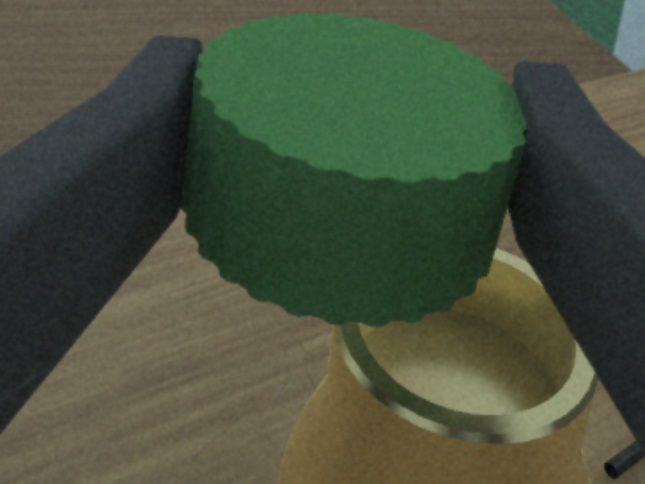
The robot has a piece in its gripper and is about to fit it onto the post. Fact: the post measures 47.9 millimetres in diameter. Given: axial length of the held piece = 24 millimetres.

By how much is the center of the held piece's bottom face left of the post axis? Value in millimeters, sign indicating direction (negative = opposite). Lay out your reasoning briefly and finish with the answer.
Leading end at (340, 206), post at (465, 321)
Gap along the axis ≈ 23.1 mm
Pushed straight on, it lands at (329, 314)
Its miss has a component of 136.2 px left
Scale that way ≈ 5.59 px/mm
Offset = 136.2 / 5.59 = 24.4 mm
Answer: 24.4

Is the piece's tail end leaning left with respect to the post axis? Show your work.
Leading end at (340, 206)
20 mm back along its center line: (360, 103)
If it were straight, that would be at (351, 102)
The difference has a component of 9.0 px right
At about 6.19 px/mm, that's 9.0 / 6.19 = 1.5 mm
Its tail end leans asin(1.5 / 20) = 4° that way, so its leading end points left
Answer: No

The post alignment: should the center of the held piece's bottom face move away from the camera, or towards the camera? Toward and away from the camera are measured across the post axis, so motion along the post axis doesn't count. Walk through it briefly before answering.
Leading end at (340, 206), post at (465, 321)
Gap along the axis ≈ 23.1 mm
Pushed straight on, it lands at (329, 314)
Its miss has a component of 19.0 px towards the camera
Scale that way ≈ 4.07 px/mm
Offset = 19.0 / 4.07 = 4.7 mm
Answer: Away
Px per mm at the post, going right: 5.6
